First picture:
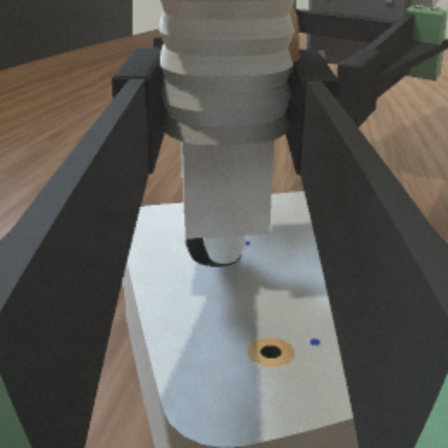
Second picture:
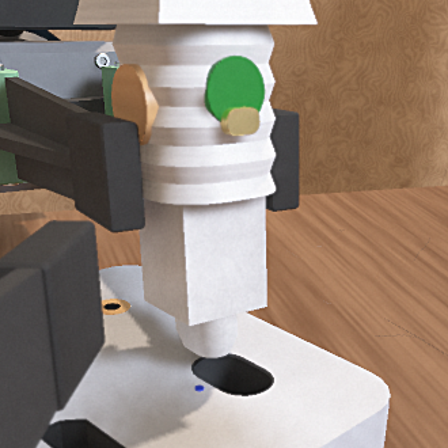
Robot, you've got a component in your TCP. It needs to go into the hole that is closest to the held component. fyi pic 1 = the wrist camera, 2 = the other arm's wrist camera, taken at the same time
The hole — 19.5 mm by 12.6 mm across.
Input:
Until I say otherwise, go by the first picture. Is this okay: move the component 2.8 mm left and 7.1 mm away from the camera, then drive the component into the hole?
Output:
Not yet. Tilt the component's tail end 7° away from the camera, pivoting on its bottom. Roll it 10° counterclockwise, as seen from its tail end. Then make that move, and push it straight in.
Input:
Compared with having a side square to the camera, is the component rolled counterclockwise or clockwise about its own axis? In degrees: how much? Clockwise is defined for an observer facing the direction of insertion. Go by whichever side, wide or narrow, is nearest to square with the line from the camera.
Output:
counterclockwise, 6°
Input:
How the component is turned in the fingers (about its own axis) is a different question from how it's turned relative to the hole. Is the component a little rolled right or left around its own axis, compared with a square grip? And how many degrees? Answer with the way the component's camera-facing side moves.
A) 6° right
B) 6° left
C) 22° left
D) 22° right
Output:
A
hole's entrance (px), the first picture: (212, 247)
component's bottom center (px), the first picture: (223, 248)
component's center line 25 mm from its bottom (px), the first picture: (223, 161)
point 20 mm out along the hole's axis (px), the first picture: (213, 179)
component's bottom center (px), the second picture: (207, 347)
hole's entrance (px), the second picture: (232, 373)
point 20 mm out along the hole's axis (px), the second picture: (233, 291)
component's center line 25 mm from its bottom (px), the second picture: (202, 239)
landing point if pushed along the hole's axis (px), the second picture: (207, 362)
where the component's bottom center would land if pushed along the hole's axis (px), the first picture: (222, 261)
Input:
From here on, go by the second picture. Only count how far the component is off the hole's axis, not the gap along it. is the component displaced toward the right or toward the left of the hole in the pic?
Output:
toward the left
